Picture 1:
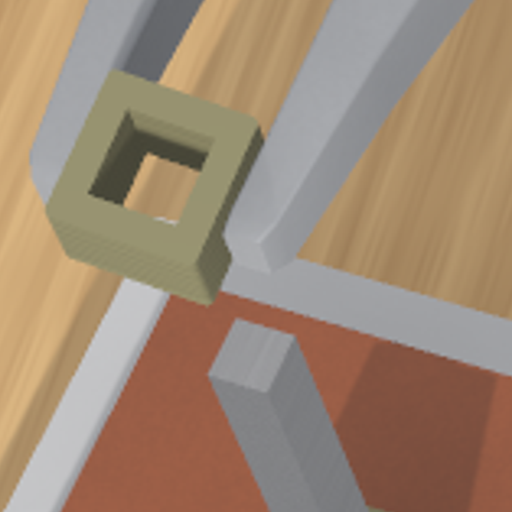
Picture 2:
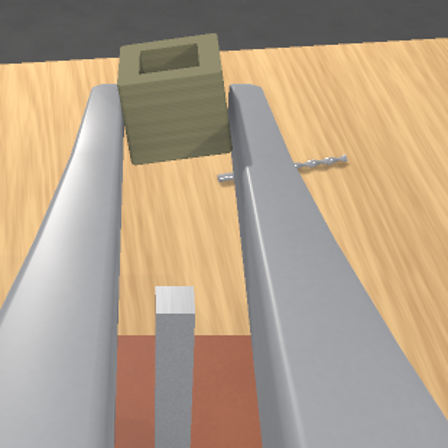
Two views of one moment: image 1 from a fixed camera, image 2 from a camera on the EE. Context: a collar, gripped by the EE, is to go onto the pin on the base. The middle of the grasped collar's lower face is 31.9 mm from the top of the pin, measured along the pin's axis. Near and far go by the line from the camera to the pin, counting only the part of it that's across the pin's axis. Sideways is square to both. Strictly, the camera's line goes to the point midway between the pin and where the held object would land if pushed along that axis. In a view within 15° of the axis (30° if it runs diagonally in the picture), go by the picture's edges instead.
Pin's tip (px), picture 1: (251, 355)
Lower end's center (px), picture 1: (170, 210)
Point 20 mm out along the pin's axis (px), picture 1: (208, 258)
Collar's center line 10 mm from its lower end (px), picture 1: (155, 175)
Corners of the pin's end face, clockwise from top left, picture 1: (235, 318), (295, 335), (267, 392), (207, 375)
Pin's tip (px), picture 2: (175, 299)
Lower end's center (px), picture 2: (181, 136)
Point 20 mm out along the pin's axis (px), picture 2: (177, 205)
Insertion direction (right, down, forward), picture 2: [0.00, 0.84, 0.55]
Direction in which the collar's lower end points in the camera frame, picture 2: [0.15, 0.90, 0.41]
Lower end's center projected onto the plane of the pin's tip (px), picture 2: (177, 293)
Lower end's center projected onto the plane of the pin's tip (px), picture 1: (240, 367)

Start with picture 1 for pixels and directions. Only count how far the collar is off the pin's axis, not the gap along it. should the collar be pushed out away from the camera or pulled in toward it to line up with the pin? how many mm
pushed out away from the camera, 1 mm

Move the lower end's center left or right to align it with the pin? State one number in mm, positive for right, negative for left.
1

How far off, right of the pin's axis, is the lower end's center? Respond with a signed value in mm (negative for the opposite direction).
-1

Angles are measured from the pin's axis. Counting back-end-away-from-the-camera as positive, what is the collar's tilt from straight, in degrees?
-12 degrees

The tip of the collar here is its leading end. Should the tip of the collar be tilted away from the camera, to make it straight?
No

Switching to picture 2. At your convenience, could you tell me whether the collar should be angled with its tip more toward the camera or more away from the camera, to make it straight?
Away
